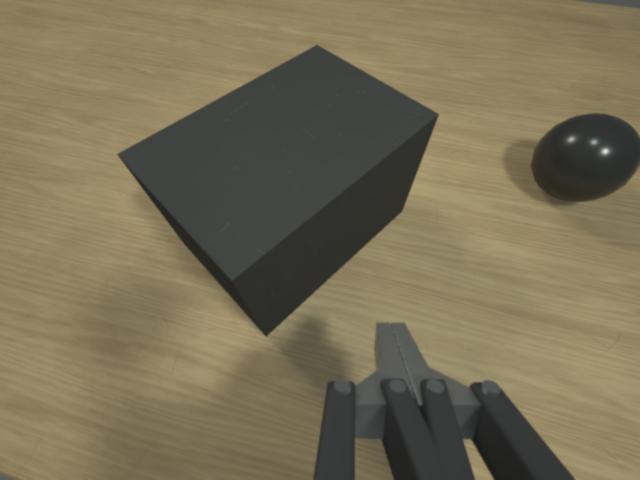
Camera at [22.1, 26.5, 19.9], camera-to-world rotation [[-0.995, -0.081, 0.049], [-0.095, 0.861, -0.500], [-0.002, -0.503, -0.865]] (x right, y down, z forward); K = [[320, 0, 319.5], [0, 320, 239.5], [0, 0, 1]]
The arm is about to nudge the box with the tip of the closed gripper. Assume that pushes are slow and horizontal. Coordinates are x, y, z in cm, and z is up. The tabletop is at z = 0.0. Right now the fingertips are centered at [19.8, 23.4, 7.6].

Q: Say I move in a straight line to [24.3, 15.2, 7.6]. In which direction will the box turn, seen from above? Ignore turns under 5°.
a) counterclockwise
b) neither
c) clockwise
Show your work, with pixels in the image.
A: The push goes from [389, 336] to [298, 168].
In the image, it goes mostly up.
The center of mass is at [291, 189]. Projected to the push's height, it's at [287, 150].
The push's line passes through the center of mass.
Pushing up, through the center of mass, slides it with almost no turn.
Answer: b

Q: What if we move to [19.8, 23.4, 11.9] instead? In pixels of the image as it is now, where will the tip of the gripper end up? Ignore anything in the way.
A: [419, 297]

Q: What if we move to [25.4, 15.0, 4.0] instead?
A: [283, 204]

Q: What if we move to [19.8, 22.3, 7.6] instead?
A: [388, 308]

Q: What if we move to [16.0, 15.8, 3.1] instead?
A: [435, 235]
